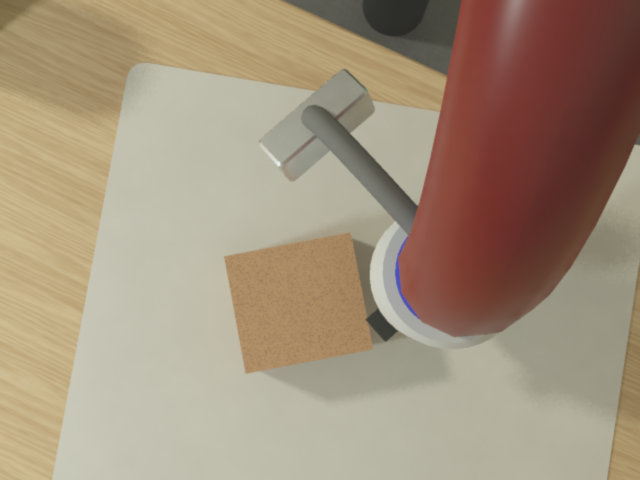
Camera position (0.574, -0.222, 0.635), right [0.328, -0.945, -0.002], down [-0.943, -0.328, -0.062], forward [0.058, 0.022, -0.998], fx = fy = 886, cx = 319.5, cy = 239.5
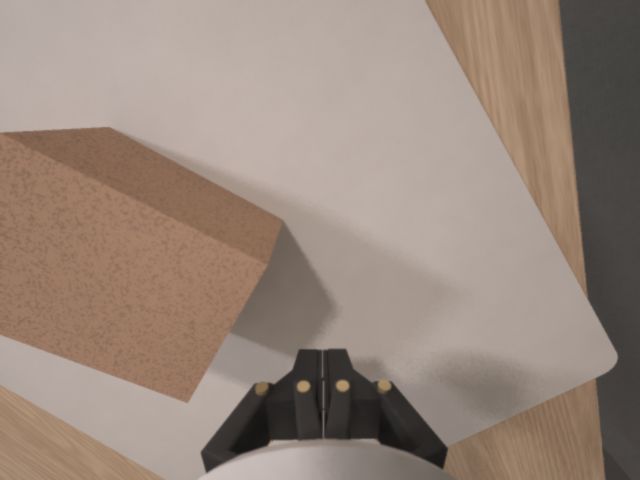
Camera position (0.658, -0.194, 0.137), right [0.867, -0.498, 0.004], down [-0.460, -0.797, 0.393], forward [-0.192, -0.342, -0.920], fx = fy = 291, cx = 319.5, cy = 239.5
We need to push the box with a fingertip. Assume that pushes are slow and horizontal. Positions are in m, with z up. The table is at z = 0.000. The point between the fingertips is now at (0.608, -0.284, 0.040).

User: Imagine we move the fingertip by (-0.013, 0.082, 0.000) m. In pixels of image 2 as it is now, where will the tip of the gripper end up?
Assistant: (178, 232)

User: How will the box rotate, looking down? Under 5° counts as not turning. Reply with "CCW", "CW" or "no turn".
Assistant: CCW

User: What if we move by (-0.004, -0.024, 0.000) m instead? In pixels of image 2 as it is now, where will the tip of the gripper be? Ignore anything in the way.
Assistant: (340, 402)

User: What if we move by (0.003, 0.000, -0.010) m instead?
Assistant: (327, 349)
